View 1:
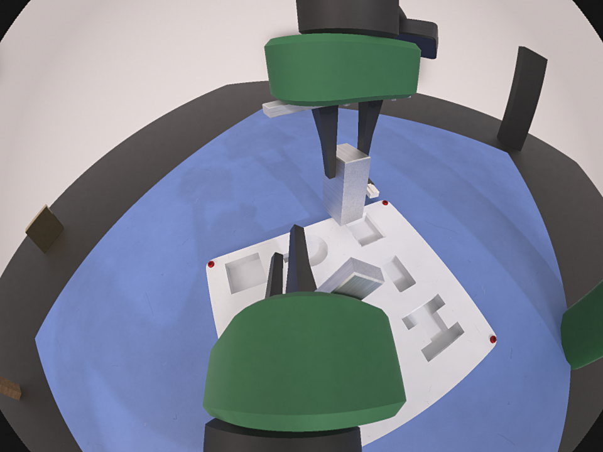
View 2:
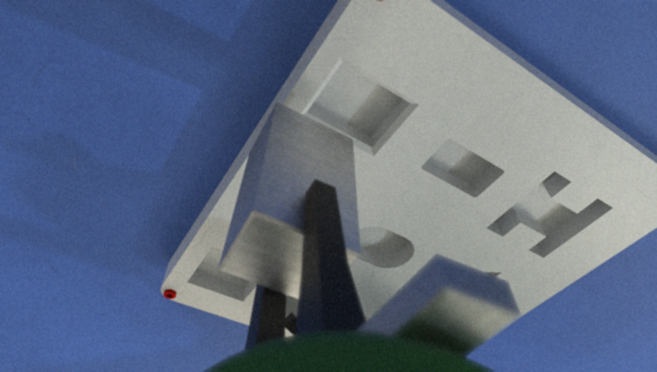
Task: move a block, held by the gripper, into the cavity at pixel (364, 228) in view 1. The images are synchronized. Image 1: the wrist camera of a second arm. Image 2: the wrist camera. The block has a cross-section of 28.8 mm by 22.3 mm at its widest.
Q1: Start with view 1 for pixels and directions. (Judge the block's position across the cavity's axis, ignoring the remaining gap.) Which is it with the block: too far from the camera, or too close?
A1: Too far from the camera, 2 mm.
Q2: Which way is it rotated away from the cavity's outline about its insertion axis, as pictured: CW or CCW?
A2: CCW
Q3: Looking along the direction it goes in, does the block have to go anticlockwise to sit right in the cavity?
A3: No
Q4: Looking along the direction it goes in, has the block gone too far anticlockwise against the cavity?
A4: Yes
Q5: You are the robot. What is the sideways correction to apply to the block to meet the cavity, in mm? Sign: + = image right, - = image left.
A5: +21 mm
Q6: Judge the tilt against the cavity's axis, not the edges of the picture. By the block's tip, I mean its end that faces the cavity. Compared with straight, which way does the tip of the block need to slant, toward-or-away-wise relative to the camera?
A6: Away from the camera
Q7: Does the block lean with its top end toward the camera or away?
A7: away
